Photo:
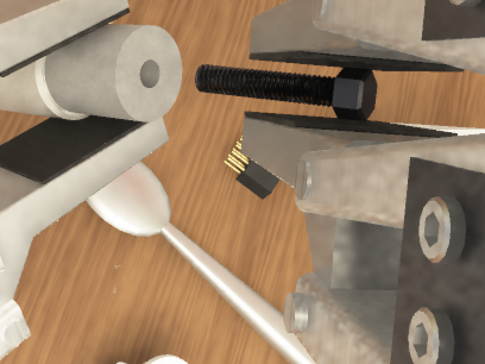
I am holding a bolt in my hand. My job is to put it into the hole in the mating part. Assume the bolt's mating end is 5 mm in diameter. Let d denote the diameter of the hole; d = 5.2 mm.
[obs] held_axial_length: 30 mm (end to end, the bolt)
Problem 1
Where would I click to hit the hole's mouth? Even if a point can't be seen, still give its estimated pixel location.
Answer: (150, 73)
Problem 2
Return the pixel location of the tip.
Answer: (201, 78)
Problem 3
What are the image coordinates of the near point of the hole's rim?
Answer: (139, 73)
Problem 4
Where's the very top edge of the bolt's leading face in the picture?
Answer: (202, 64)
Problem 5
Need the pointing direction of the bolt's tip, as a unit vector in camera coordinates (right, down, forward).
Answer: [-0.87, -0.13, 0.47]
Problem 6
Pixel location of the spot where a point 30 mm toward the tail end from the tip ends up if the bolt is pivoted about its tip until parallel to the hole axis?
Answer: (351, 90)
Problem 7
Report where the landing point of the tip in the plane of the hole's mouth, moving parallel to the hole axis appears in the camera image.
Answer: (150, 73)
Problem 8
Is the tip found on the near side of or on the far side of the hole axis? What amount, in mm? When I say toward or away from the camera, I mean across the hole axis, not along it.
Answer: Far side, 0.1 mm
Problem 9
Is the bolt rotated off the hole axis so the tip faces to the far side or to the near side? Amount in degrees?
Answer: Near side, 12 deg
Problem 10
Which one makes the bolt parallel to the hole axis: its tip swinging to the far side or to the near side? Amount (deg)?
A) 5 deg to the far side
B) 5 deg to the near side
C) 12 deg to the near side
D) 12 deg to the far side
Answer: D
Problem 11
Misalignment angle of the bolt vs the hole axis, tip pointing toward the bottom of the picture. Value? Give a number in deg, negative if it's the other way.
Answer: -1
